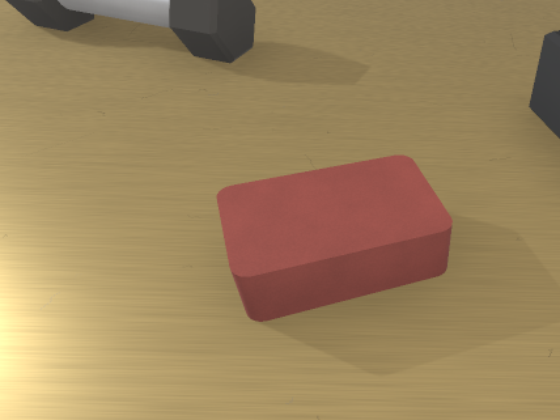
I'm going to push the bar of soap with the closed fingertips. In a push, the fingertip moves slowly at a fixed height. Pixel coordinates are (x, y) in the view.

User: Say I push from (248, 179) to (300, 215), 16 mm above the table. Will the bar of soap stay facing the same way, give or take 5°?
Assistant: No.
